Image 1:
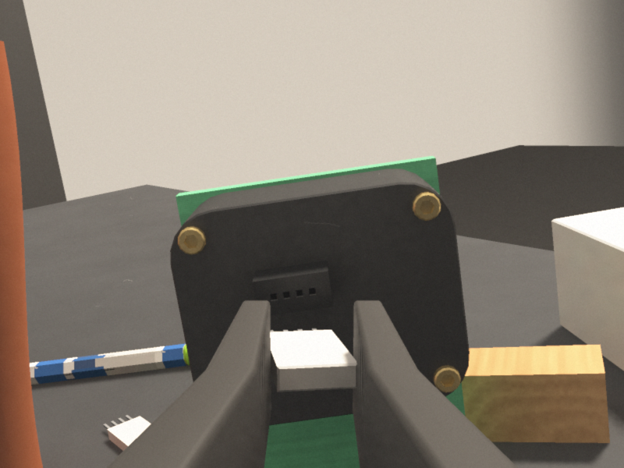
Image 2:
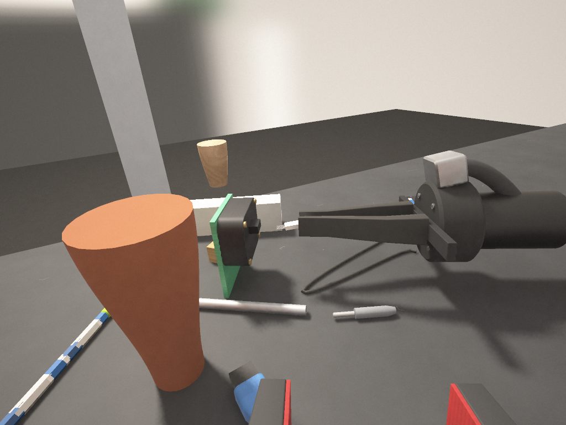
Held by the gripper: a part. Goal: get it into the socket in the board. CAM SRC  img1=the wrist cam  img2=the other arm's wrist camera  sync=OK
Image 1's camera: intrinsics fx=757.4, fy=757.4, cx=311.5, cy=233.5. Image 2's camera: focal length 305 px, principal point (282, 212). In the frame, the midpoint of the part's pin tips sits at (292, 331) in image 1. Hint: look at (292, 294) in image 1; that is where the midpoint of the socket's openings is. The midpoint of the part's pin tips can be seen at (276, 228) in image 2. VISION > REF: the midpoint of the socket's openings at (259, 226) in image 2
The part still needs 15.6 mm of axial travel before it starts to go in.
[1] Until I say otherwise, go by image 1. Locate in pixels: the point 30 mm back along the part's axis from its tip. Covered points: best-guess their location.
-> (317, 377)

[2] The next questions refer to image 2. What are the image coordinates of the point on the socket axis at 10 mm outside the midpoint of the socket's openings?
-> (270, 226)

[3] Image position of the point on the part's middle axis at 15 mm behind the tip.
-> (293, 225)

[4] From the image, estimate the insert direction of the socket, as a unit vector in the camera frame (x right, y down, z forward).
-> [-0.99, 0.02, 0.11]

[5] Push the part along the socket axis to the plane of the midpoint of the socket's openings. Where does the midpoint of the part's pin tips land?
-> (259, 228)

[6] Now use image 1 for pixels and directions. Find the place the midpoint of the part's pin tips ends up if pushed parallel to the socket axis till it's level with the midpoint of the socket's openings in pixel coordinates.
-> (294, 305)

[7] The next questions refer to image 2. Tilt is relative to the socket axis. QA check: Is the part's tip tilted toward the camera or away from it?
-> The tip is tilted 5° toward the camera.

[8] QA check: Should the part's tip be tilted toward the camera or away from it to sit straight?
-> The tip should be tilted 5° away from the camera.

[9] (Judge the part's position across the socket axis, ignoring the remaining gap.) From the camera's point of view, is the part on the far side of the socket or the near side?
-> The far side

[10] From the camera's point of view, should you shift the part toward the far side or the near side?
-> The near side

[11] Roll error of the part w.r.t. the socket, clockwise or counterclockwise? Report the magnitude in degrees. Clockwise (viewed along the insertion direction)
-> clockwise, 8°

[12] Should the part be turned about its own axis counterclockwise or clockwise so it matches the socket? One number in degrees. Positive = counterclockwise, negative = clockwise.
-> 8

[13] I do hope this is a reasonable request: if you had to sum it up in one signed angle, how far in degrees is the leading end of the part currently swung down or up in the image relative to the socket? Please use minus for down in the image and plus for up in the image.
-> -10°

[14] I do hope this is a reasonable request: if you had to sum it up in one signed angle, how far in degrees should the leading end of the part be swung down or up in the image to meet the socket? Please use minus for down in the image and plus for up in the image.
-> +10°
